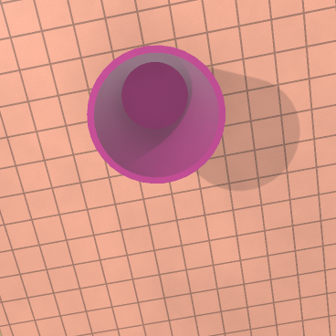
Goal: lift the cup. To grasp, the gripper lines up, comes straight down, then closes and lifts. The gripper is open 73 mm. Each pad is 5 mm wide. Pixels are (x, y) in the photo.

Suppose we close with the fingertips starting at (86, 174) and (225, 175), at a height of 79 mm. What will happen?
The fingers miss it, and close on air.
